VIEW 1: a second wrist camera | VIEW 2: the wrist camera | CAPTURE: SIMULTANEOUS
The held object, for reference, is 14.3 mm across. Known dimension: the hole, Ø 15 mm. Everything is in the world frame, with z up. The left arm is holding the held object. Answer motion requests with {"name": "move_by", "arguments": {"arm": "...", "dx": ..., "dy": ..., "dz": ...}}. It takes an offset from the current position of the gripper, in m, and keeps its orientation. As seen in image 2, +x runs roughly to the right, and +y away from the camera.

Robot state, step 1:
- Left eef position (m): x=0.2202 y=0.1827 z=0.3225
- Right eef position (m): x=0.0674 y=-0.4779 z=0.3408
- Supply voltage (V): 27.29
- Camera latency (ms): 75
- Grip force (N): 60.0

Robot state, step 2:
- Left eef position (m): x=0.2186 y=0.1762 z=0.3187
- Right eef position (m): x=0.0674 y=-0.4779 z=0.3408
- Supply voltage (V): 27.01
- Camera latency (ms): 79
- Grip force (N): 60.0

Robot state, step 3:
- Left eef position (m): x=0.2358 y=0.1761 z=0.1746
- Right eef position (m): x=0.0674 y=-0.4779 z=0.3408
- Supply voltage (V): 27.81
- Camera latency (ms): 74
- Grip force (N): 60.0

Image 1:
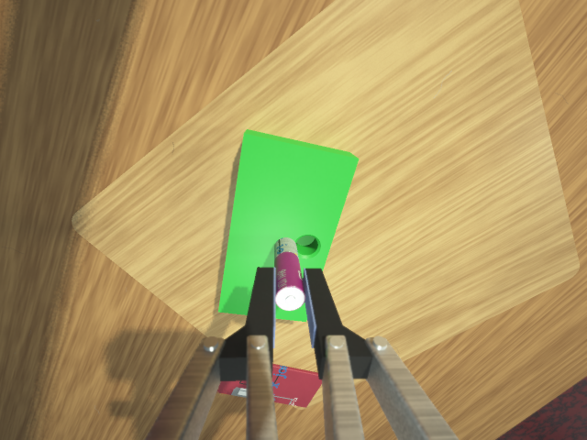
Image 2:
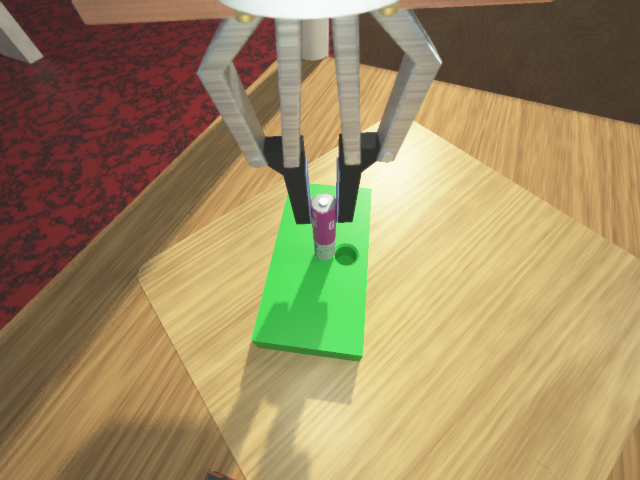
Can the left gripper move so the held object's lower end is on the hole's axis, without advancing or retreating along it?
{"name": "move_by", "arguments": {"arm": "left", "dx": 0.0143, "dy": -0.0023, "dz": 0.0000}}
